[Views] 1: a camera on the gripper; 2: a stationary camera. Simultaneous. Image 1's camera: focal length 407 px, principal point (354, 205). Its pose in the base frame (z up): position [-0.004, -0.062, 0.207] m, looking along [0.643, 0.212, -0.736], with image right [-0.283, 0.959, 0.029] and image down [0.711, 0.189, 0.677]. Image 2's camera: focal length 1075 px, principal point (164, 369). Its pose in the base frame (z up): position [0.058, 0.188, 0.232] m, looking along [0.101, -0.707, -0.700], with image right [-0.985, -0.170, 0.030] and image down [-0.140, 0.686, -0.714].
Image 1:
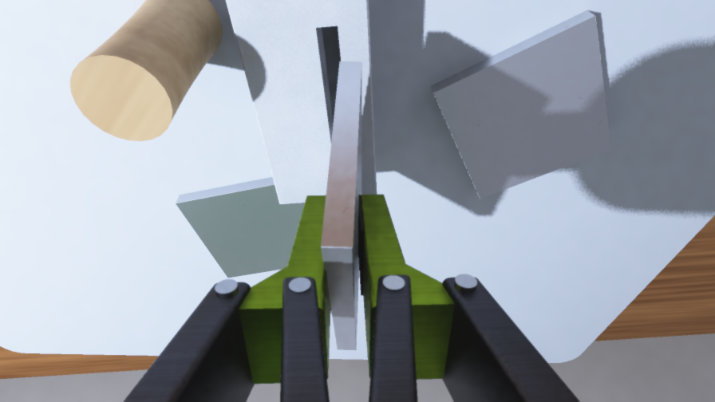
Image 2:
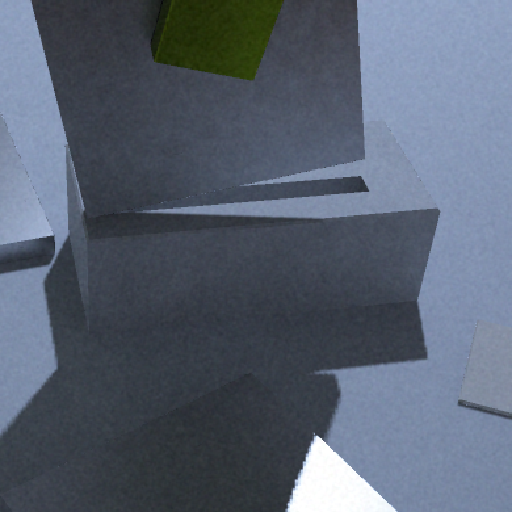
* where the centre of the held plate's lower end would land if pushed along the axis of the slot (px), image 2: (221, 208)
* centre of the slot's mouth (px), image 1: (337, 121)
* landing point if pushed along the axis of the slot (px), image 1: (352, 131)
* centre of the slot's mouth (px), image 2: (235, 194)

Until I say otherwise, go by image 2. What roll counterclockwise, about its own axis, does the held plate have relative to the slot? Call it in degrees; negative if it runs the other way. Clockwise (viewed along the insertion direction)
-3

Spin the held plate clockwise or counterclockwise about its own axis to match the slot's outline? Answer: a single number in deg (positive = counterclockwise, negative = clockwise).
3
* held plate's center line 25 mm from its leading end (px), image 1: (349, 196)
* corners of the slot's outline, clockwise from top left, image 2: (98, 198), (361, 176), (369, 191), (102, 214)
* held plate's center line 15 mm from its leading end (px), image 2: (215, 129)

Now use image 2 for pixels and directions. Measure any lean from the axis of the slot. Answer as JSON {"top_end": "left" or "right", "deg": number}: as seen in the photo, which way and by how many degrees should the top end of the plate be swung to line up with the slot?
{"top_end": "right", "deg": 12}

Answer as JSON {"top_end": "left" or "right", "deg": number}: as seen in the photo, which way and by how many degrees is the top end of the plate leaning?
{"top_end": "left", "deg": 12}

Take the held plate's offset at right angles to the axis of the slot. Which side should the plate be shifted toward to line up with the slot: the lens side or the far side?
the far side

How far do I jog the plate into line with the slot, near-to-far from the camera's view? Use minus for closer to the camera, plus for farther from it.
+6 mm
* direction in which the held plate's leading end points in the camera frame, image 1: [0.04, -0.80, 0.59]

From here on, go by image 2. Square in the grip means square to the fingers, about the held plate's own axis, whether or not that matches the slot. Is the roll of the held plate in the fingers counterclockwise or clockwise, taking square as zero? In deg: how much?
counterclockwise, 1°
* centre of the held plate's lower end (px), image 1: (352, 143)
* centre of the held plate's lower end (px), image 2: (223, 182)
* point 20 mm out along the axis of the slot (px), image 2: (241, 126)
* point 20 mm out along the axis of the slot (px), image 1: (337, 152)
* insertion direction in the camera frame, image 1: [-0.03, -0.68, 0.74]

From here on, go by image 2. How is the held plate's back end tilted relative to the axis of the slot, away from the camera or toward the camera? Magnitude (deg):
away, 2°

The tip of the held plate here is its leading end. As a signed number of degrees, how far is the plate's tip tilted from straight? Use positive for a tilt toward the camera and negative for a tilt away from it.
+2°
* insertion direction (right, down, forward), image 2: [-0.03, 0.71, 0.70]

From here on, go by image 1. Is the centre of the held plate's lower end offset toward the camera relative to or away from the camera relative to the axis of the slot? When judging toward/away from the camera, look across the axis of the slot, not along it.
away

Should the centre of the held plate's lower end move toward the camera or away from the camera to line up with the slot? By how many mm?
toward, 5 mm
